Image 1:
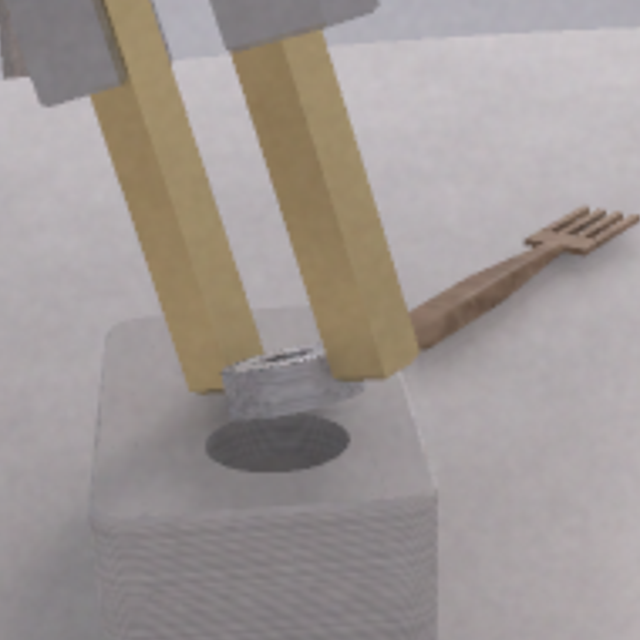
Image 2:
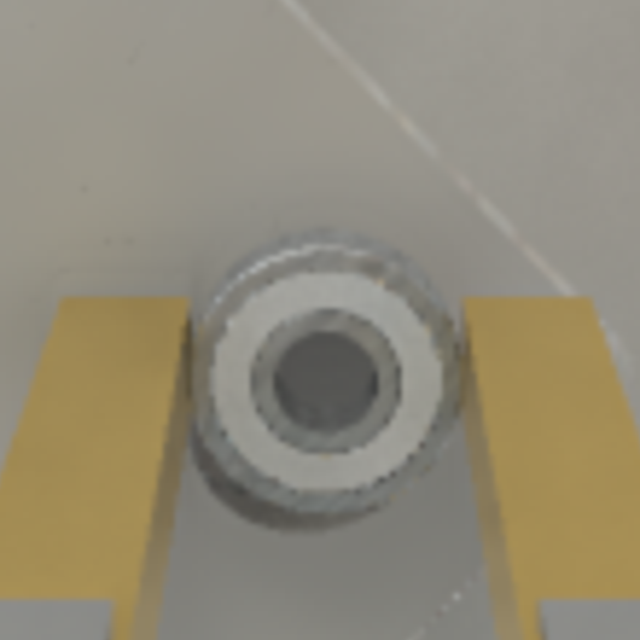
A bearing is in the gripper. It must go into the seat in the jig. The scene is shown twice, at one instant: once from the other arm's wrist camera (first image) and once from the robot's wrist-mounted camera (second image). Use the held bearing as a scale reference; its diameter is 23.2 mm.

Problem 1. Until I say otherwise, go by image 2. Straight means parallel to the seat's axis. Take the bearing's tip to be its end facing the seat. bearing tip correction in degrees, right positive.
-16
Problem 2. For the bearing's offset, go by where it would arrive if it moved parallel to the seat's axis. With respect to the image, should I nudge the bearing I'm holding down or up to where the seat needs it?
down
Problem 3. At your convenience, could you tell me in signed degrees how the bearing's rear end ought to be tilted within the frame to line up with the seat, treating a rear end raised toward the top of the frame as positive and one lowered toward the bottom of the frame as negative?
-5°
